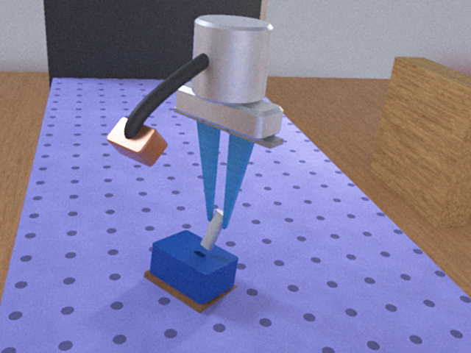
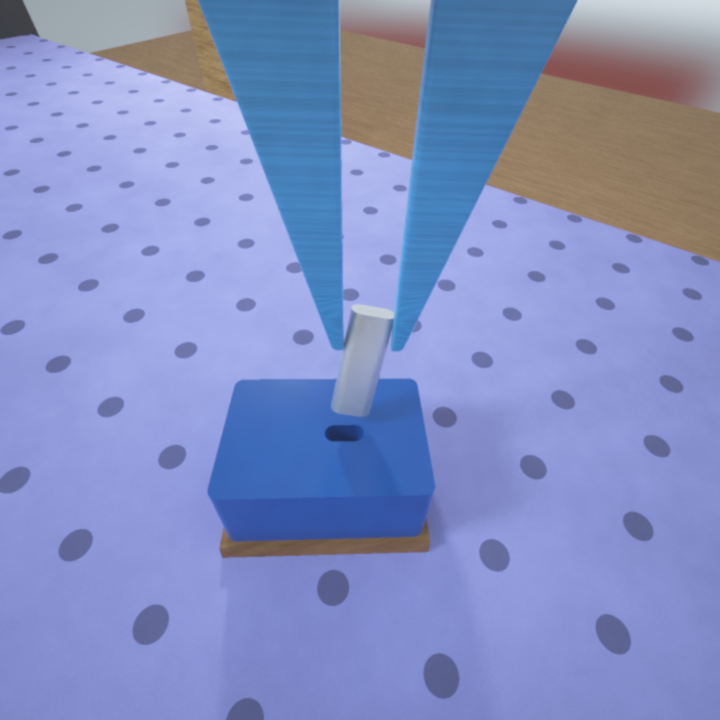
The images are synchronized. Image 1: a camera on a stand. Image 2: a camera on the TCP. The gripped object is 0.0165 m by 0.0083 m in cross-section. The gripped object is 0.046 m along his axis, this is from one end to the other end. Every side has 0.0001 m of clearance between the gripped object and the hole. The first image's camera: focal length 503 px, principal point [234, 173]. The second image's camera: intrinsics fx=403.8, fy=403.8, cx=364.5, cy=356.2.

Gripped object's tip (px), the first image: [206, 246]
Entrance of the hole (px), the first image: [199, 253]
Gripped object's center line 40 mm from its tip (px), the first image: [220, 217]
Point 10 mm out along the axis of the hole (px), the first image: [201, 246]
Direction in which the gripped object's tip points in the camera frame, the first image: [-0.41, 0.87, 0.27]
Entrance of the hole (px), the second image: [344, 433]
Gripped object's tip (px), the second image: [350, 408]
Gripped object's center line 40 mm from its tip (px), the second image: [370, 325]
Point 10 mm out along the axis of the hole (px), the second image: [344, 418]
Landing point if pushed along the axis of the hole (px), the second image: [350, 421]
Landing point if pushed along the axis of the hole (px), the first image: [205, 253]

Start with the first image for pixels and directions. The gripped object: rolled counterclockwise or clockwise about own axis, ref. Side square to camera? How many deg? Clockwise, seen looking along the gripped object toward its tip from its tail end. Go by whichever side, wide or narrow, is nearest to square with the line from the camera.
Hard to tell from this view: somewhere between 55° clockwise and 22° clockwise. I'd look again from closer, or from another side.

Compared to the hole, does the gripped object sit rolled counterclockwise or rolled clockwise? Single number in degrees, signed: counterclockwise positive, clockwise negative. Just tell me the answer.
-2

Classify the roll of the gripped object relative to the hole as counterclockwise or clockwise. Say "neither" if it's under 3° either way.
neither

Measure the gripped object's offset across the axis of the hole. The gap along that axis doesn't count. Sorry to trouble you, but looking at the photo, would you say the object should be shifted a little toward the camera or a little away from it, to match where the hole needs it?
toward

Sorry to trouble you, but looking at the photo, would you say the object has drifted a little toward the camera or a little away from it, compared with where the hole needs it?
away

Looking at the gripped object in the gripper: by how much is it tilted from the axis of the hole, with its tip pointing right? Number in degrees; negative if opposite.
-16

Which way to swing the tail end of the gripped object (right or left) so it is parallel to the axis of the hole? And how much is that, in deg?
Left, 16°

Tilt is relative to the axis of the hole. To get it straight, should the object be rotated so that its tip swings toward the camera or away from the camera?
Away from the camera

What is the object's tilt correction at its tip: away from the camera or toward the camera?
The tip needs 3° away from the camera.

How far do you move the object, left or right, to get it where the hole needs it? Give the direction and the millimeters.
6 mm left

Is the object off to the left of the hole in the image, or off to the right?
It's off to the right.
